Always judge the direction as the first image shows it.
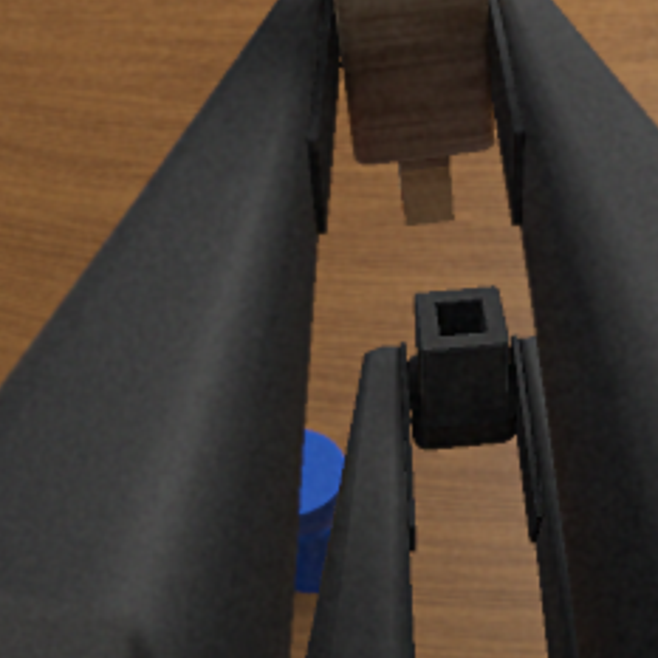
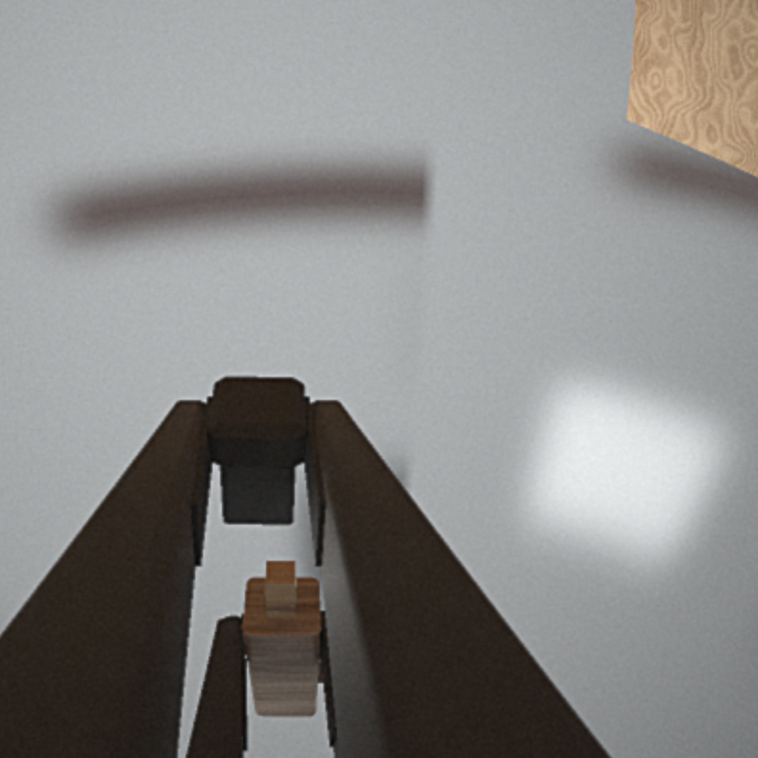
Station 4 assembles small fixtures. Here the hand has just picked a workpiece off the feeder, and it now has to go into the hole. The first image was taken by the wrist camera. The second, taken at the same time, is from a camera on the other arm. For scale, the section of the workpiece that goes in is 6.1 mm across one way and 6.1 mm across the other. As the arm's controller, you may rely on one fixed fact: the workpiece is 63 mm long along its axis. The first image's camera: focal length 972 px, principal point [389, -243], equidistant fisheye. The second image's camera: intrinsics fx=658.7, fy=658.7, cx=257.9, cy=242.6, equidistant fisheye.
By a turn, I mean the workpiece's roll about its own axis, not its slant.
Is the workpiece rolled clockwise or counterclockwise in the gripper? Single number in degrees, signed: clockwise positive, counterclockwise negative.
-5
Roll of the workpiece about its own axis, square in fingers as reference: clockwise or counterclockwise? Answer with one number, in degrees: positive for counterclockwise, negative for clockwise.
5
